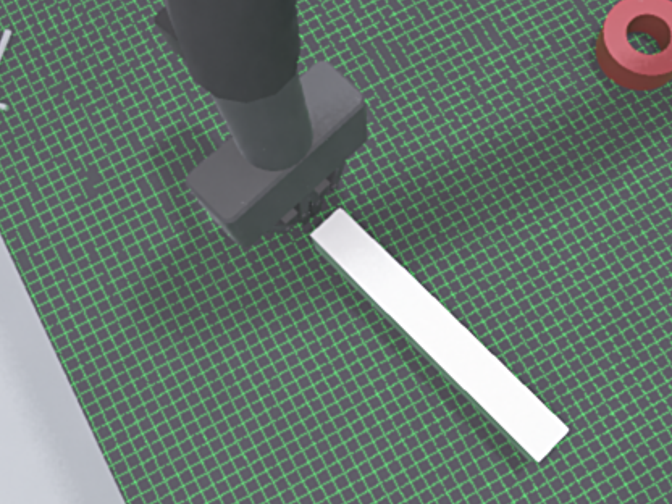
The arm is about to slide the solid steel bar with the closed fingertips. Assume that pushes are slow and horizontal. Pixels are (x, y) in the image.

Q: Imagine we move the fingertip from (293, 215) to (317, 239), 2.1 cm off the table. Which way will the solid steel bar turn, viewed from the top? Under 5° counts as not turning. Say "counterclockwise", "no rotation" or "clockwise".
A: no rotation
